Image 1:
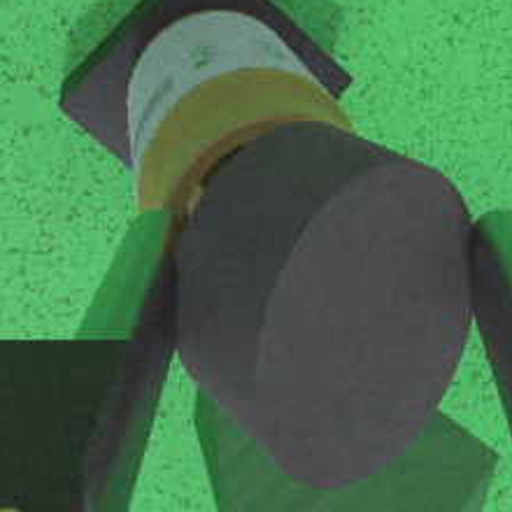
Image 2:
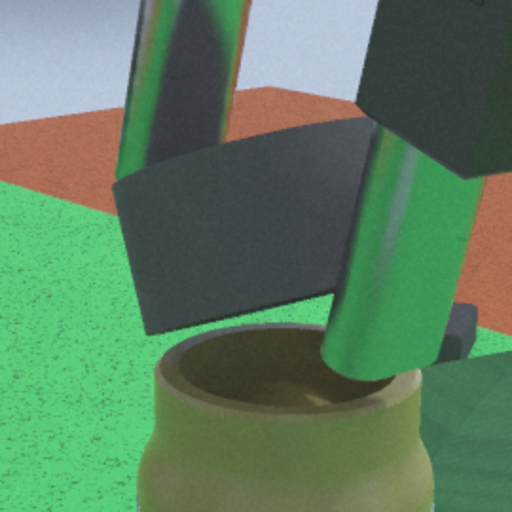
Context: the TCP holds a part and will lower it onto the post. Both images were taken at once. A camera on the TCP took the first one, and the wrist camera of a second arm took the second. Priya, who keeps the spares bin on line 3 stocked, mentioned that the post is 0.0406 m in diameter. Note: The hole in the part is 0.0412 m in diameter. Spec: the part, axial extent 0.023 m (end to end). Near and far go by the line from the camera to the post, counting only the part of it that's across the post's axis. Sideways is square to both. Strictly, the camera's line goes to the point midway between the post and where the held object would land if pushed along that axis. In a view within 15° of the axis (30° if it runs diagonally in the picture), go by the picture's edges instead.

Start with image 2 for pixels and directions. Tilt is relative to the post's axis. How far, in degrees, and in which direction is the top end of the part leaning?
14.8° to the left

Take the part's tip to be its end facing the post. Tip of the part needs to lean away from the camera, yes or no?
Yes
